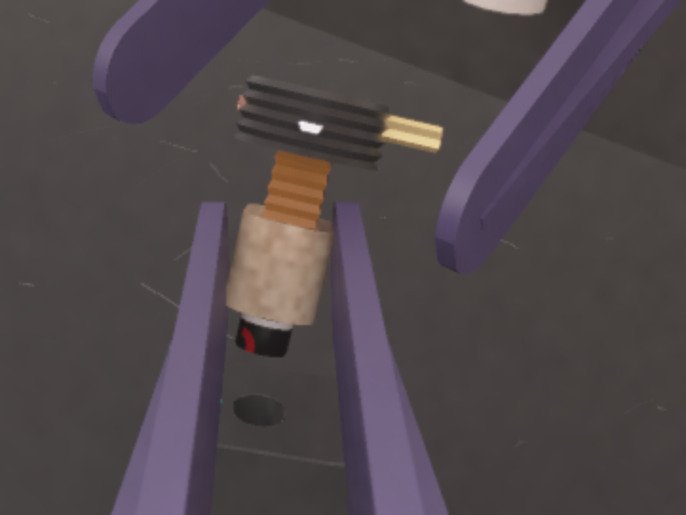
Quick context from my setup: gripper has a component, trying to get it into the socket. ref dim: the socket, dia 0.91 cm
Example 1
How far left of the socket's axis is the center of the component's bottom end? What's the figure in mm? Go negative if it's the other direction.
1

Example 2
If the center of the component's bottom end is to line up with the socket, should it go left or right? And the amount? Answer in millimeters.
1 mm right

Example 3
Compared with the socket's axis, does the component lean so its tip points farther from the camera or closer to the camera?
Closer

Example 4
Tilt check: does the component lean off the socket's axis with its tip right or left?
Left

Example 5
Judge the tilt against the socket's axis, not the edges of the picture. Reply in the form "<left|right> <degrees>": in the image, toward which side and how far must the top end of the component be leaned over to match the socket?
left 5.7
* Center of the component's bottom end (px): (260, 349)
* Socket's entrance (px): (259, 409)
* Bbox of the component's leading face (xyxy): [235, 341, 285, 357]
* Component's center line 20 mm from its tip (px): (287, 233)
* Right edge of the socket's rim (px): (286, 413)
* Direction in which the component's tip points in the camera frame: [-0.22, 0.97, 0.11]
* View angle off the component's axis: 76.9 deg
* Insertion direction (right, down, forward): [-0.12, 0.90, 0.42]
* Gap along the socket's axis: 12 mm
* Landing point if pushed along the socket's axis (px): (252, 411)
